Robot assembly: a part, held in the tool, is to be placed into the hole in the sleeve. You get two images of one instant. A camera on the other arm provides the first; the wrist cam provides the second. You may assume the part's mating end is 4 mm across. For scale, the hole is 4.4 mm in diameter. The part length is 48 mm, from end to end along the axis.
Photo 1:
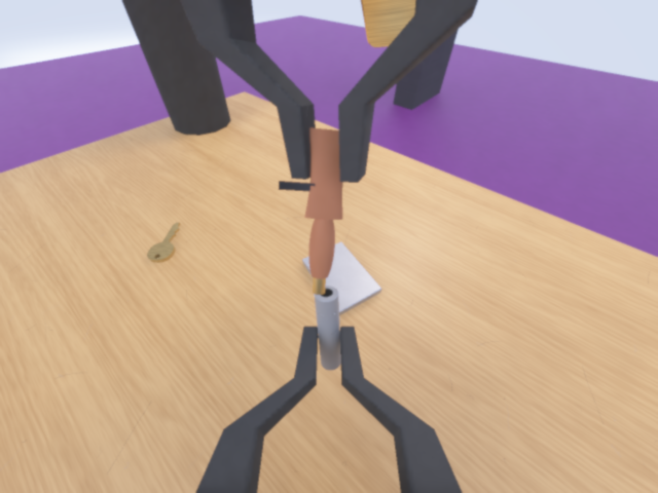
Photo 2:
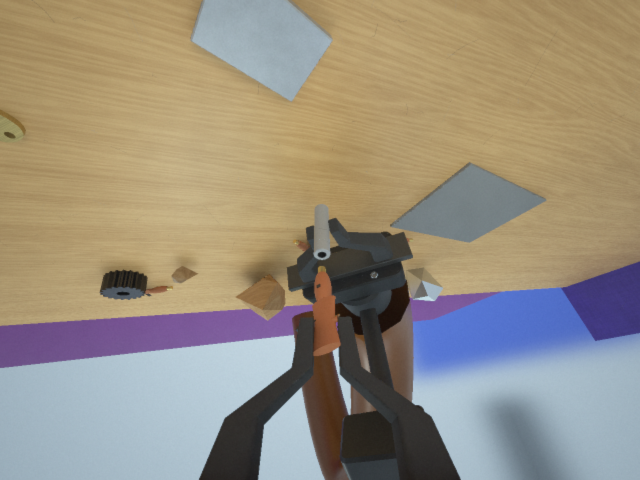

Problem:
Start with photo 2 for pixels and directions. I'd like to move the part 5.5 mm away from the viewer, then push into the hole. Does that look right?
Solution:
No. That move goes the wrong way. Swing the part's tail end 15° away from the viewer, pivoting on its tip. Move the part 5.5 mm toward the viewer. Then slide it straight in.
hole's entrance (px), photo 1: [326, 292]
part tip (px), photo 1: [318, 292]
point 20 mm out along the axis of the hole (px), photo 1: [323, 242]
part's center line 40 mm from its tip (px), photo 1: [328, 160]
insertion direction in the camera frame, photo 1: [0.05, 0.86, 0.51]
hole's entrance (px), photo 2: [322, 254]
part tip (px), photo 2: [321, 268]
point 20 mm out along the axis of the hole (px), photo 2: [322, 287]
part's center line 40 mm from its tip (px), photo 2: [325, 331]
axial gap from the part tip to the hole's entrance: 4.6 mm
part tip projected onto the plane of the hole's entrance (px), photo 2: [321, 261]
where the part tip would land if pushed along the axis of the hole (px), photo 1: [319, 303]

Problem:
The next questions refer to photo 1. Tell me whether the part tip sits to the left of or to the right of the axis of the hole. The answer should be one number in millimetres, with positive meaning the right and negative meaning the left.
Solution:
-2.5
